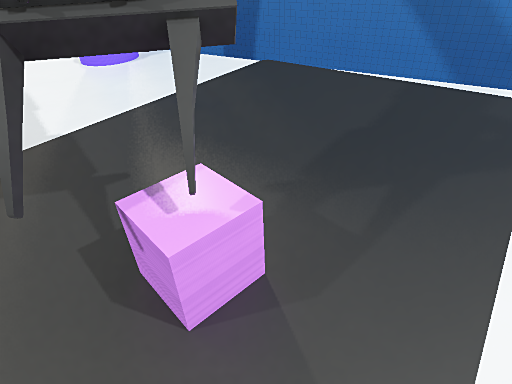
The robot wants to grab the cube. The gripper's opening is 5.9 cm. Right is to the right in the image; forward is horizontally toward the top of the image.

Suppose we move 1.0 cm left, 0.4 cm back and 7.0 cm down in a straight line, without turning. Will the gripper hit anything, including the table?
Yes
